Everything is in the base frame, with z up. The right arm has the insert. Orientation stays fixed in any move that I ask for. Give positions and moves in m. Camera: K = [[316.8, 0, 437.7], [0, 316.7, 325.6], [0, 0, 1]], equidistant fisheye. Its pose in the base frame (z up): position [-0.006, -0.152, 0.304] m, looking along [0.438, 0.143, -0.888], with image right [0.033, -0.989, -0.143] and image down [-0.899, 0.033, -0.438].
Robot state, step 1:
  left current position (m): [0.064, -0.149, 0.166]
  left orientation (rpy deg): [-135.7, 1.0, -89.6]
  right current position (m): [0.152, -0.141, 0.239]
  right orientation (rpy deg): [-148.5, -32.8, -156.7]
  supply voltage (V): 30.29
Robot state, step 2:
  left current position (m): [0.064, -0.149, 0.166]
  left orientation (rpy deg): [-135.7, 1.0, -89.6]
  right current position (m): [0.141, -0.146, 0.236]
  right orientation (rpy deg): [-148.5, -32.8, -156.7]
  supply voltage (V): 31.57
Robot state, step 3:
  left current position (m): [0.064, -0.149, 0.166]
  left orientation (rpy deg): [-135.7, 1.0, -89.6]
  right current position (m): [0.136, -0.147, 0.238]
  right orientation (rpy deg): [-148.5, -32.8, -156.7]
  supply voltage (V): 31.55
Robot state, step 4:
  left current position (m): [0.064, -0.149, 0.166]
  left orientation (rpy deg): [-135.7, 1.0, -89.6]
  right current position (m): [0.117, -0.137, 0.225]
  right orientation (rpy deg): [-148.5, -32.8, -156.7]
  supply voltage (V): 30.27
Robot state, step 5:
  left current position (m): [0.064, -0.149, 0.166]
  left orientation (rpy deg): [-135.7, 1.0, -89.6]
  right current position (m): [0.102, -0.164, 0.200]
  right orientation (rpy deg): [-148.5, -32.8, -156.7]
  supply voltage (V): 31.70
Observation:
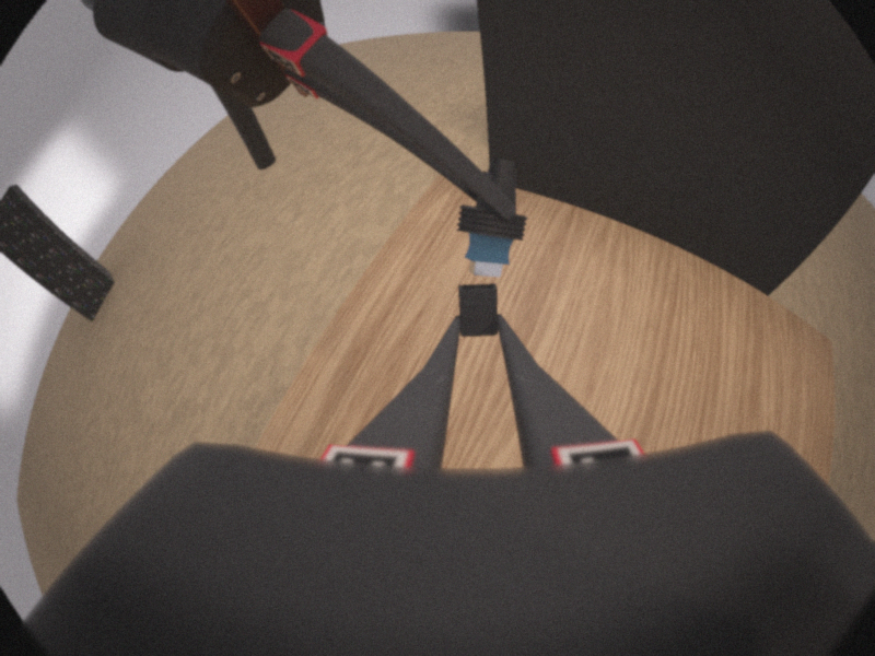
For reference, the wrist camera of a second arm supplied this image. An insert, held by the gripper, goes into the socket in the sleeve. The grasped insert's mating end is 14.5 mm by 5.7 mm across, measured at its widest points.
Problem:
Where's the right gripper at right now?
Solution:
[0.102, -0.164, 0.200]
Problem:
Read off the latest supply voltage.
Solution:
31.70 V
